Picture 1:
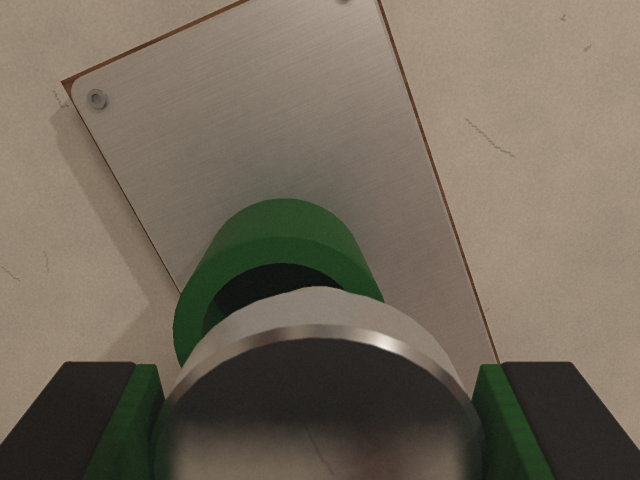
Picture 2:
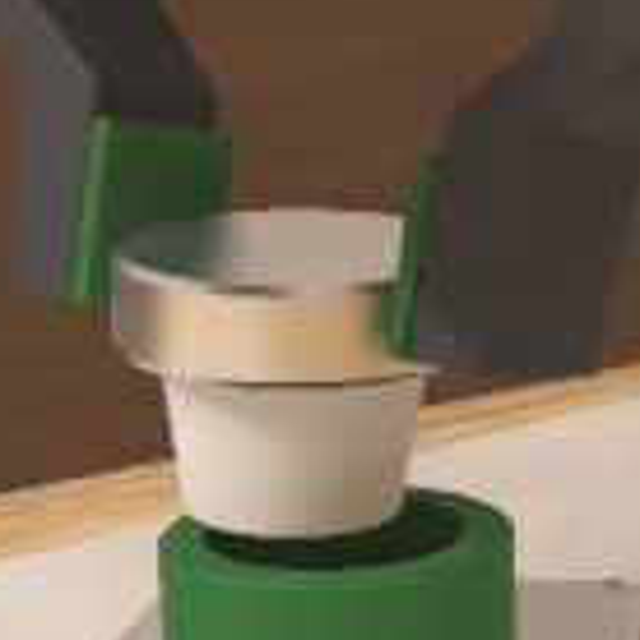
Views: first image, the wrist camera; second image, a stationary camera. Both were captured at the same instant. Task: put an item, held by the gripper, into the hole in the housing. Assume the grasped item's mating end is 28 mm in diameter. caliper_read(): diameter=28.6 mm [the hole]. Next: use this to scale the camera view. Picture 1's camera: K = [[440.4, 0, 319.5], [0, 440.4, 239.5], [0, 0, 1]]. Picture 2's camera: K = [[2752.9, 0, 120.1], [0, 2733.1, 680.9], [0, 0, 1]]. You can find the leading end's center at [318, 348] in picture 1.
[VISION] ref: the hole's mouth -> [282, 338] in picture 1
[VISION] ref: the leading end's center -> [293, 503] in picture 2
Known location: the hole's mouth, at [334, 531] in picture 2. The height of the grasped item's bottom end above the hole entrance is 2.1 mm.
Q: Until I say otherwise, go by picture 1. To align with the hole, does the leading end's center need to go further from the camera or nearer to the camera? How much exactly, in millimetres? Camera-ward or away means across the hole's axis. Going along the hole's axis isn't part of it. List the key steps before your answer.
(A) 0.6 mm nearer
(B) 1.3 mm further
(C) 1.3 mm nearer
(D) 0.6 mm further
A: Picture 1: leading end at [318, 348], hole at [282, 338]
Picture 2: leading end at [293, 503], hole at [334, 531]
Let g be the gap along the axis, d the offset away from picture 1's camera, and s the offset to the right in picture 1
s ≈ 6.3 mm
In picture 1 it looks 1.7 mm out along the axis: 0.49 g + 0.87 d - 0.07 s = 1.7
In picture 2 it looks 3.3 mm out along the axis: 0.96 g + 0.23 d + 0.16 s = 3.3
Solving: g = 2.1 mm, d = 1.3 mm
=> C
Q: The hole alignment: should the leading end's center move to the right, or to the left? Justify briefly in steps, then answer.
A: Leading end at [318, 348], hole at [282, 338]
Gap along the axis ≈ 2.1 mm
Pushed straight in, it lands at [317, 342]
Its miss has a component of 35.1 px to the right
Scale that way ≈ 5.56 px/mm
Offset = 35.1 / 5.56 = 6.3 mm
=> left
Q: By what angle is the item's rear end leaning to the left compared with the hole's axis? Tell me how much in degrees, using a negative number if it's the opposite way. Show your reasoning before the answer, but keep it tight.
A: Leading end at [318, 348]
20 mm back along its center line: [318, 428]
If it were straight, that would be at [327, 427]
The difference has a component of 8.8 px to the left
At about 7.52 px/mm, that's 8.8 / 7.52 = 1.2 mm
Its rear end leans asin(1.2 / 20) = 3° that way, so its leading end points to the right
=> 3
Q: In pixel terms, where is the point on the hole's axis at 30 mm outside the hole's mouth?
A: [277, 470]
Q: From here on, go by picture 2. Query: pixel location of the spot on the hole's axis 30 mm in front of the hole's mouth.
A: [323, 259]
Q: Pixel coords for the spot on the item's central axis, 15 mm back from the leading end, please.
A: [293, 371]
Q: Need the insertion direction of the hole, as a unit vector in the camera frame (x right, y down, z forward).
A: [0.07, 0.94, 0.33]
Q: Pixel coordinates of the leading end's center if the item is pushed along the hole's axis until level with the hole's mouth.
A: [293, 521]
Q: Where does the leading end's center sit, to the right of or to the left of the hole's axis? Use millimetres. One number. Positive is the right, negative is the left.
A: -4.4
